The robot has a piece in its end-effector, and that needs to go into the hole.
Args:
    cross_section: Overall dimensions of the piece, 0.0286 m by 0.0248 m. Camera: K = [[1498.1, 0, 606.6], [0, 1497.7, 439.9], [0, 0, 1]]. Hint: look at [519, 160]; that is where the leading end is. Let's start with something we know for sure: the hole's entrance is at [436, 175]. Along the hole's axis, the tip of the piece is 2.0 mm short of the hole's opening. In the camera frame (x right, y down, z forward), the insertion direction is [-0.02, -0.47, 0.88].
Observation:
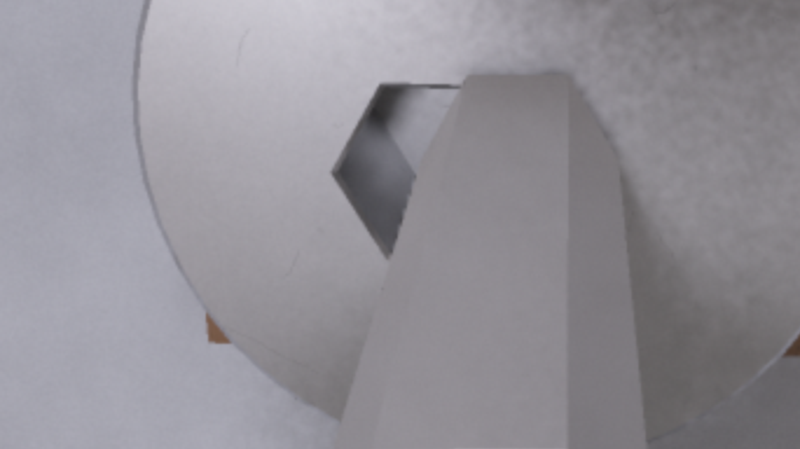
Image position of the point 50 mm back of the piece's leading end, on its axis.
[506, 285]

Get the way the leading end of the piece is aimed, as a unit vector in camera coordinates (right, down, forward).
[-0.02, -0.46, 0.89]

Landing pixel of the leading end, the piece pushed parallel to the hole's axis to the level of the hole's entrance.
[520, 156]

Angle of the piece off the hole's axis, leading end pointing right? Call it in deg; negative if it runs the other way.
-0.1

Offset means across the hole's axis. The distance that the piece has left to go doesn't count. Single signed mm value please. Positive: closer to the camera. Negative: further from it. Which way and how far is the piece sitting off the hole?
5.6

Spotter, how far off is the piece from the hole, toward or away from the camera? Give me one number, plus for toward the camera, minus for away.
+5.6 mm

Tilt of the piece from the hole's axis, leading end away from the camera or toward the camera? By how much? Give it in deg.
away, 0.7 deg

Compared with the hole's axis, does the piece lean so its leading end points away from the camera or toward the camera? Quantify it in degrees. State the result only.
away, 0.7 deg

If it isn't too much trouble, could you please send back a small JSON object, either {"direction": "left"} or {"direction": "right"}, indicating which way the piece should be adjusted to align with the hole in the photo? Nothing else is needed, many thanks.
{"direction": "left"}

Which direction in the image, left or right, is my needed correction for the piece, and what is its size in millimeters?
Left, 11.4 mm

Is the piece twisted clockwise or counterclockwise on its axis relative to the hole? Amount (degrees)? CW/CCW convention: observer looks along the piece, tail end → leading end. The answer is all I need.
counterclockwise, 1.6 deg

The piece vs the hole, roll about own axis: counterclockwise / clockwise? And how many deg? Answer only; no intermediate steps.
counterclockwise, 1.6 deg
